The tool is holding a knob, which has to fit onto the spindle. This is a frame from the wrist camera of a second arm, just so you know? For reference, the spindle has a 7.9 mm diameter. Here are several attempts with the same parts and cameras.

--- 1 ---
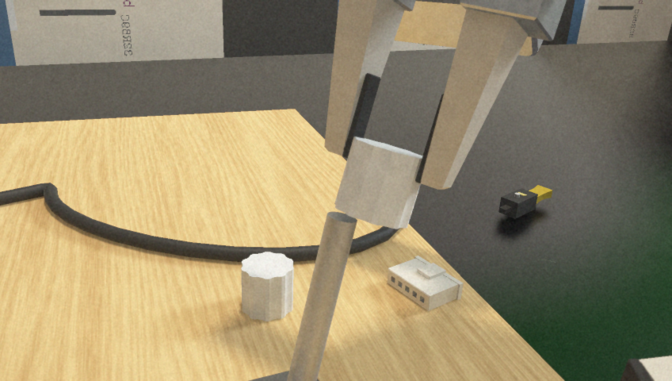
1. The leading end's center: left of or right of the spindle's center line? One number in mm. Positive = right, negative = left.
6.8

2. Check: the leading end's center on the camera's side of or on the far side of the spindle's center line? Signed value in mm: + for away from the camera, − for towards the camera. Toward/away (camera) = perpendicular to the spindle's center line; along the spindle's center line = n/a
1.3

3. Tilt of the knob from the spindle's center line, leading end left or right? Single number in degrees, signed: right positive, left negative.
-2

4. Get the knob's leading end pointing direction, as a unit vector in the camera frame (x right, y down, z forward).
[-0.27, 0.95, 0.16]

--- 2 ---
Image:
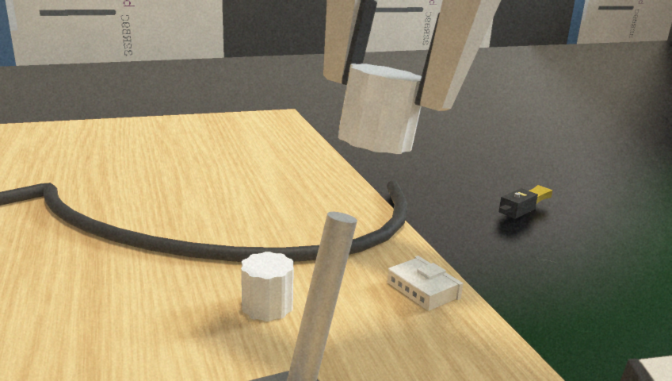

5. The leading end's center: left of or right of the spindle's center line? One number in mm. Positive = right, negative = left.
3.3

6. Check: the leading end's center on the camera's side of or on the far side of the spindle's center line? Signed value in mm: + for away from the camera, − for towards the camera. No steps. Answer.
7.2

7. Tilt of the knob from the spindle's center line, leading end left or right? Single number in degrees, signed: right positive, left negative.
3

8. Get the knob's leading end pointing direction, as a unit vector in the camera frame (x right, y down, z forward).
[-0.17, 0.93, 0.33]

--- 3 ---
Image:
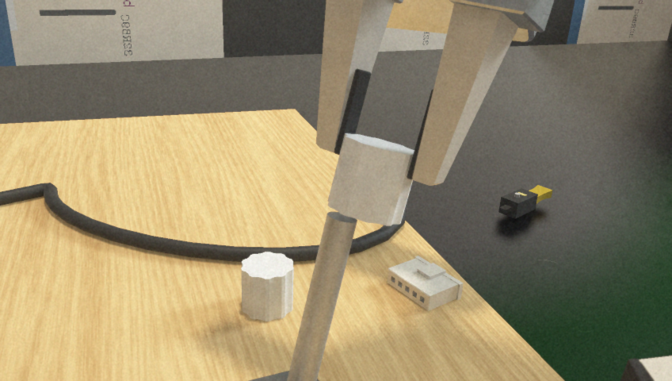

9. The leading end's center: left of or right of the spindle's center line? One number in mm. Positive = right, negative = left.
5.0

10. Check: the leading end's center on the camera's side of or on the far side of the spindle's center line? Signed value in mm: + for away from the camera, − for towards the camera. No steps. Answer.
1.1

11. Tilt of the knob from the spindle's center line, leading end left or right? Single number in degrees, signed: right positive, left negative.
-1

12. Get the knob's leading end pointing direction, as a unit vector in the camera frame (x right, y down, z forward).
[-0.24, 0.95, 0.21]

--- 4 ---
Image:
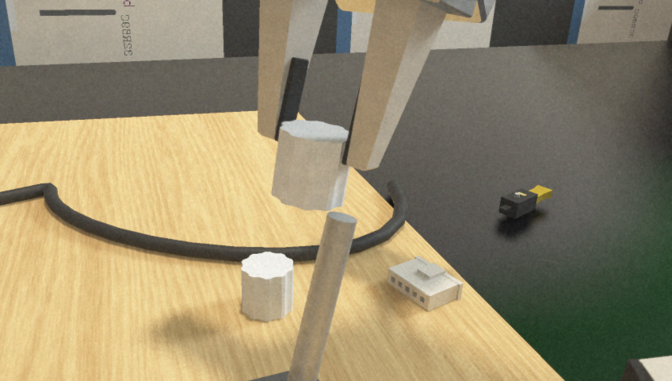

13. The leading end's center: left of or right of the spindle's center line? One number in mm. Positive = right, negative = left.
-9.9

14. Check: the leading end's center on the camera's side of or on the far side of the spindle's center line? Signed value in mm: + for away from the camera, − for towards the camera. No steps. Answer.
6.7

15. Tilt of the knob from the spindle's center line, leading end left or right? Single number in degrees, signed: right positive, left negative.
4

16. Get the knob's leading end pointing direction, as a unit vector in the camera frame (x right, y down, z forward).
[-0.16, 0.92, 0.35]

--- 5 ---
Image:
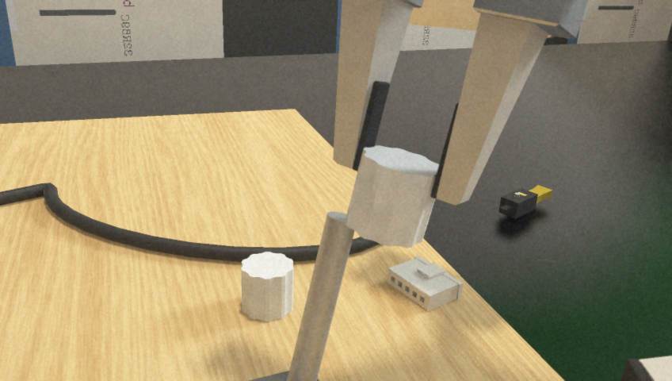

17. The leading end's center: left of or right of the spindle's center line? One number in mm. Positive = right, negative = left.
10.7

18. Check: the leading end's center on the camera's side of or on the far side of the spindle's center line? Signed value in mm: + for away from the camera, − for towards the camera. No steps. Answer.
-4.8

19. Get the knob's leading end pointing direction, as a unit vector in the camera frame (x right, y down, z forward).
[-0.22, 0.91, 0.34]

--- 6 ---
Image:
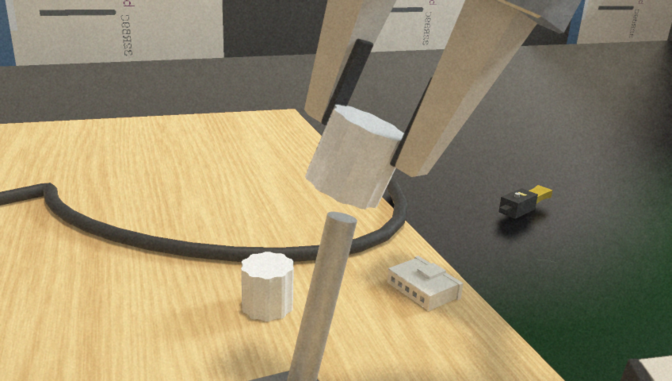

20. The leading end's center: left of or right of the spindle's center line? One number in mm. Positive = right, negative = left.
-1.9

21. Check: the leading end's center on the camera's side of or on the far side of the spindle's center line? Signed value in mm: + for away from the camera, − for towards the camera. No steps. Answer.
-3.6

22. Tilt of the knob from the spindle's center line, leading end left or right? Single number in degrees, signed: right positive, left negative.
-10

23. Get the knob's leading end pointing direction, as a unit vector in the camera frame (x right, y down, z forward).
[-0.39, 0.86, 0.32]

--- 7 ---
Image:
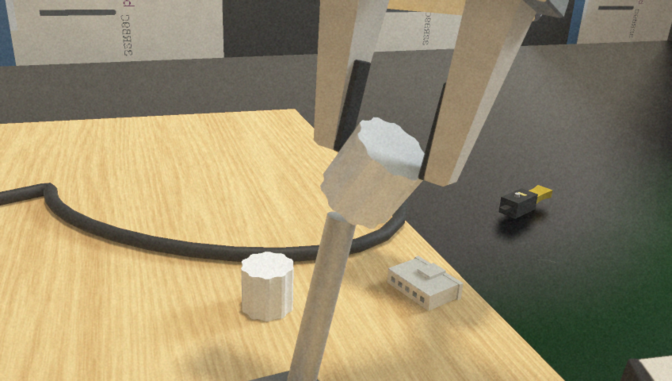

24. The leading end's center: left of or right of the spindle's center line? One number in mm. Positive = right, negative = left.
1.9

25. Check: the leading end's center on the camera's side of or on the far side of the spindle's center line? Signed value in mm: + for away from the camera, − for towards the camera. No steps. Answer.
-2.8

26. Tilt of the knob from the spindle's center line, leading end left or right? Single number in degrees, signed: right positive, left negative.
-19

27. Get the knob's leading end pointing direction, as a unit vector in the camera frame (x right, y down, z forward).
[-0.48, 0.63, 0.60]
